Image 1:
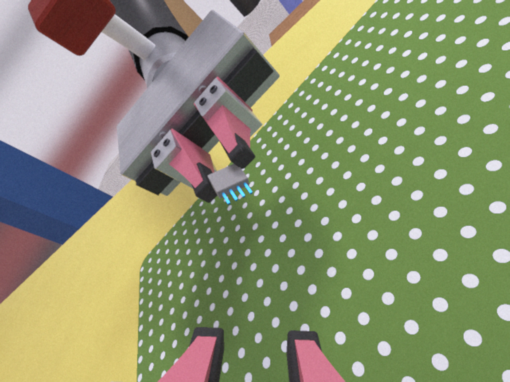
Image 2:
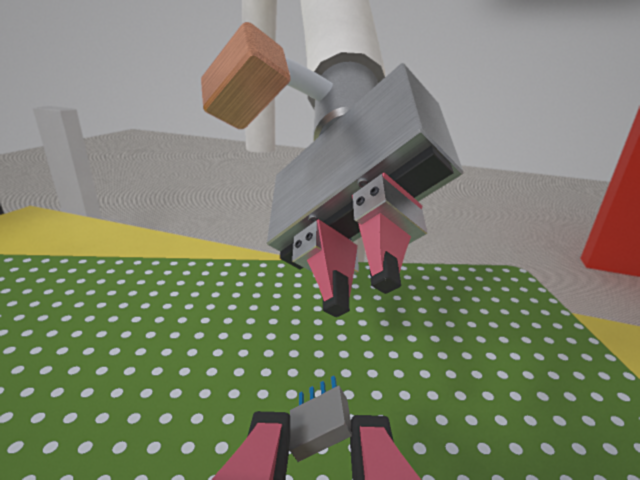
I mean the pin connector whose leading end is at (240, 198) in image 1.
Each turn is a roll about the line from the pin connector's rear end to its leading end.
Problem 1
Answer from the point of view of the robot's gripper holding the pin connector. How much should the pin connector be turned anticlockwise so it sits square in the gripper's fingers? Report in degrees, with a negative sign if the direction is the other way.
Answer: -30
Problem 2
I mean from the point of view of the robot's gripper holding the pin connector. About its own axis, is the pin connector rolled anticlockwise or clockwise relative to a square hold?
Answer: Anticlockwise
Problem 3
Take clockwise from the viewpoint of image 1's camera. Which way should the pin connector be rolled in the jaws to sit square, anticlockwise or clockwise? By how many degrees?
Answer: Anticlockwise, 30°
